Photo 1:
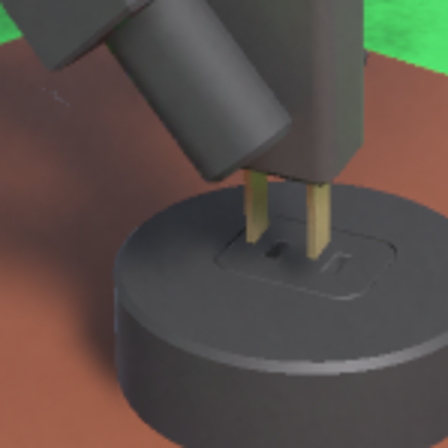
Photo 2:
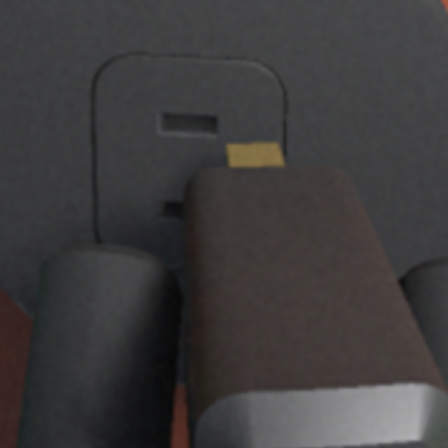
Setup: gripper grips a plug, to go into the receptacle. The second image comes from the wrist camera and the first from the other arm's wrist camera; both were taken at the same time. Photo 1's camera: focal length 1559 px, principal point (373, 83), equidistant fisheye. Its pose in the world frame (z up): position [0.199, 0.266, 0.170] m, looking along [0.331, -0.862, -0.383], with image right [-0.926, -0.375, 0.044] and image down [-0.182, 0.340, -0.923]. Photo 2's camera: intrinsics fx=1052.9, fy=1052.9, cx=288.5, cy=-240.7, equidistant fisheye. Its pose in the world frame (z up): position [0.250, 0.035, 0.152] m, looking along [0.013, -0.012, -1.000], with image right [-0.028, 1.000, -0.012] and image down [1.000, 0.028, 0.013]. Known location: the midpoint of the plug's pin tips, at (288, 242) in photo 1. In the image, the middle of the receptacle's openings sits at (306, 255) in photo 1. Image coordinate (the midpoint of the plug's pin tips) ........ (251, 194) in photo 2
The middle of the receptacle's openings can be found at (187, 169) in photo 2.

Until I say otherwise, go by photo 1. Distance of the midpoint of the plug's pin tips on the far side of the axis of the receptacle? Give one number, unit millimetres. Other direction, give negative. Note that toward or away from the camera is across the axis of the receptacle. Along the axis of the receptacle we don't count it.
-8

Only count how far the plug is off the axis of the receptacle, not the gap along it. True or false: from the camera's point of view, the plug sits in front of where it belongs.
True

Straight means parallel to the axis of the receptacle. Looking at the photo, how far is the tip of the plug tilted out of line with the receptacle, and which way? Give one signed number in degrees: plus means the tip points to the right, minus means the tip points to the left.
2°

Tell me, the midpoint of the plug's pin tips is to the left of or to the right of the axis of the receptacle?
left

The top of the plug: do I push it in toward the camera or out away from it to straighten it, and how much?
Out away from the camera, 7 degrees

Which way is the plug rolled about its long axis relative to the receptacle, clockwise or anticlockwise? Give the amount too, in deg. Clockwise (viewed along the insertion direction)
0 degrees
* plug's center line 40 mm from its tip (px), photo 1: (283, 54)
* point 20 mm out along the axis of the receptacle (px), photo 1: (309, 162)
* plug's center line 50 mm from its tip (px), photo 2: (301, 430)
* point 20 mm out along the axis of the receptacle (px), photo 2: (169, 236)
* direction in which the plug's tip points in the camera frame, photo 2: [-0.11, -0.01, 0.99]
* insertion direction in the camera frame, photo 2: [0.01, -0.01, 1.00]
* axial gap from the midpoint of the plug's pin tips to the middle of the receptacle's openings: 7 mm
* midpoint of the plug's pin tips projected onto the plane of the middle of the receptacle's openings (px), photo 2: (253, 173)
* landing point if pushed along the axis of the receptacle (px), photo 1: (287, 275)
